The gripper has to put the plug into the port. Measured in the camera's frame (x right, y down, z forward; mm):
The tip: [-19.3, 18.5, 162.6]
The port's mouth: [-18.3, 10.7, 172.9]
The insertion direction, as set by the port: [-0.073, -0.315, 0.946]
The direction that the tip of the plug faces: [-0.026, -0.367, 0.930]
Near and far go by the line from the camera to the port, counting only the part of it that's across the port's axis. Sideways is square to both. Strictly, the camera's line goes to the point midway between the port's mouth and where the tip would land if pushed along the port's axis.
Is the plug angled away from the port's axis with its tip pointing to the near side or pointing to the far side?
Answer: near side
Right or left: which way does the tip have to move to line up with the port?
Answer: right
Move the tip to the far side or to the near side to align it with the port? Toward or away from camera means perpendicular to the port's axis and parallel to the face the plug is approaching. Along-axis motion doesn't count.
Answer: near side
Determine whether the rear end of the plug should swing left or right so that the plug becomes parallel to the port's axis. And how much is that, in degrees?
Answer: 2° right
